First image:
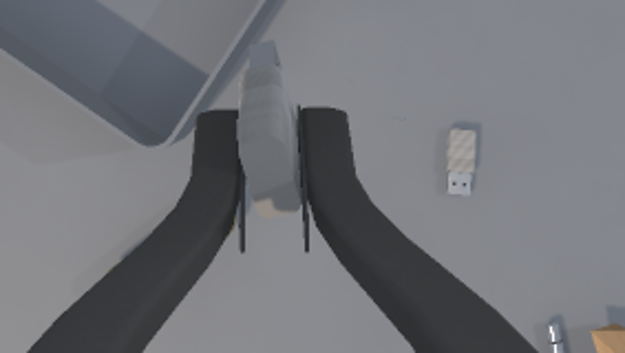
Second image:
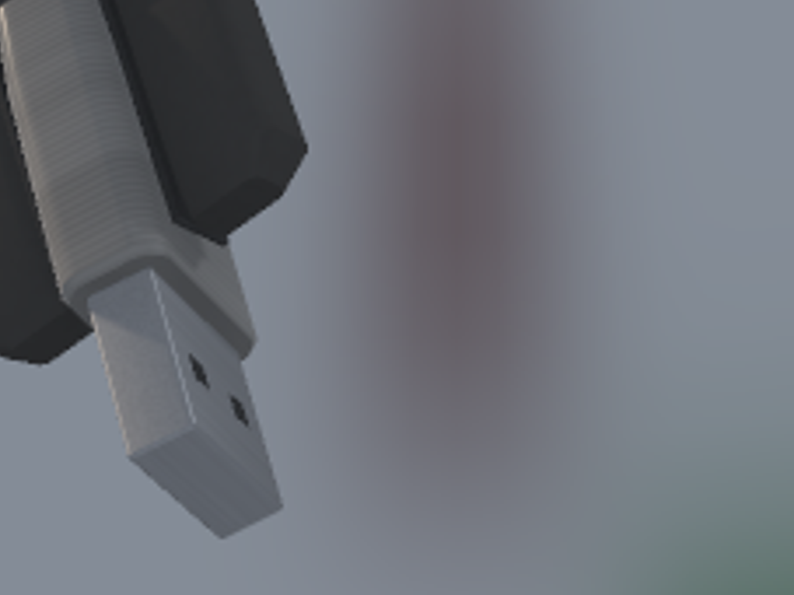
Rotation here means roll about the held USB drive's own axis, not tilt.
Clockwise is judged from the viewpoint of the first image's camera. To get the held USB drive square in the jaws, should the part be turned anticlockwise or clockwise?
clockwise
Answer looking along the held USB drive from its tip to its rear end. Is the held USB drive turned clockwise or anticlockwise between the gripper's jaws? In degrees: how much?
clockwise, 13 degrees
